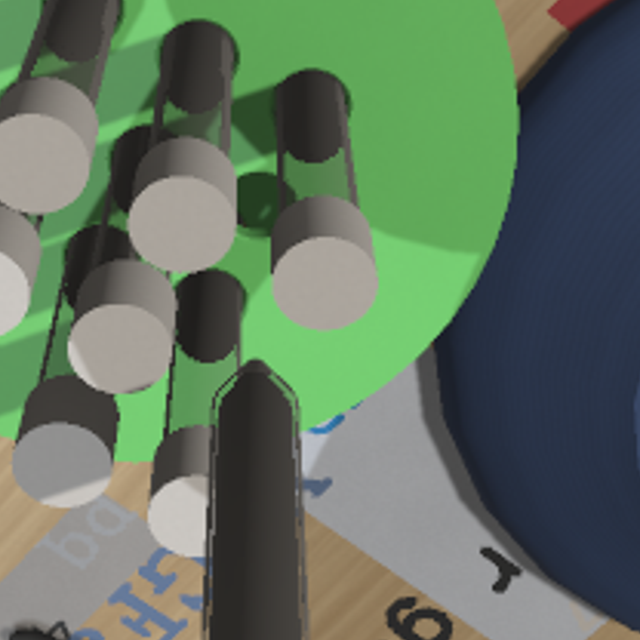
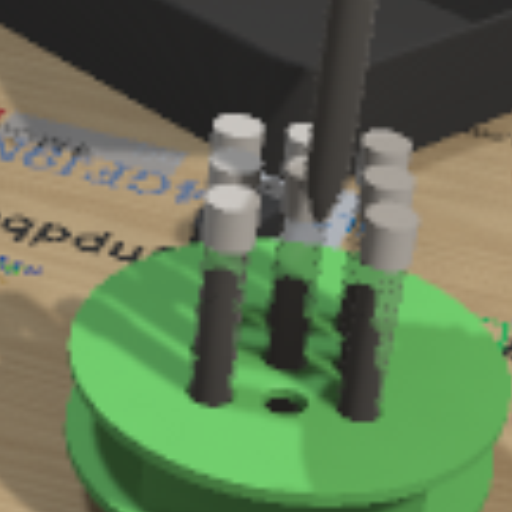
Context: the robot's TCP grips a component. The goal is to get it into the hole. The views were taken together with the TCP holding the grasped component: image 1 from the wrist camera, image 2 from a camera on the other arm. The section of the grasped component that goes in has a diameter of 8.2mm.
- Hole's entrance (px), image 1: (258, 207)
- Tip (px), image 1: (255, 367)
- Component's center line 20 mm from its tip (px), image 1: (255, 490)
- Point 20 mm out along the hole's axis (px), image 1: (258, 287)
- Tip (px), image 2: (318, 223)
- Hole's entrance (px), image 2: (284, 399)
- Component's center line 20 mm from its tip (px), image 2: (333, 124)
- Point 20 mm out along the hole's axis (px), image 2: (297, 313)
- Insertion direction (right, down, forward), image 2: [-0.11, 0.80, 0.59]
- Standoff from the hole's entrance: 39.2 mm
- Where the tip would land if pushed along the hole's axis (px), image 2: (291, 397)
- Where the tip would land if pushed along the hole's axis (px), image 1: (255, 193)
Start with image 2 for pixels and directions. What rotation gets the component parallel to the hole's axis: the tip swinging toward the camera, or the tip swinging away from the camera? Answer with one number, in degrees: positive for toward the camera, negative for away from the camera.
0
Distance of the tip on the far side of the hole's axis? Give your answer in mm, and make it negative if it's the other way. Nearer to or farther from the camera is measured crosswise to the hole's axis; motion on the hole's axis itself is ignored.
1.2
